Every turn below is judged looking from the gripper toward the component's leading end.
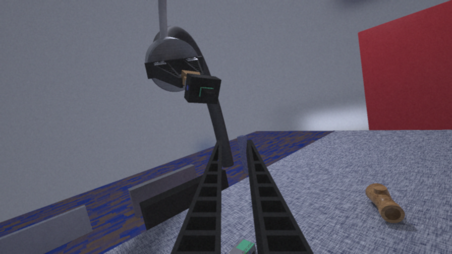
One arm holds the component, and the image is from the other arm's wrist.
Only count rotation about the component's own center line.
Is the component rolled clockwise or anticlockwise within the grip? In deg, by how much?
15 degrees anticlockwise
